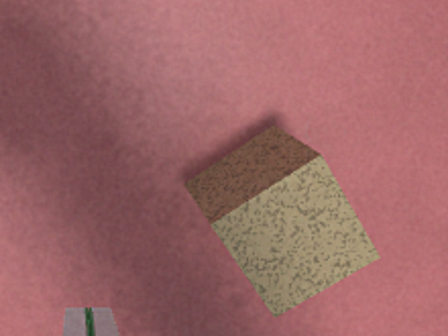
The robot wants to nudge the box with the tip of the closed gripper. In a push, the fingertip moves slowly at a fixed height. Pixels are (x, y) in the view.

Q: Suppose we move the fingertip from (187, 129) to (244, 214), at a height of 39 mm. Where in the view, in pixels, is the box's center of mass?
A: (274, 217)

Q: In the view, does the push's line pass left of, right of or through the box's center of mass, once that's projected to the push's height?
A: Left of it

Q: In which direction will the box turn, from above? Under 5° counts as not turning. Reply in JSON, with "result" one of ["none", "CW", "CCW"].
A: {"result": "CCW"}
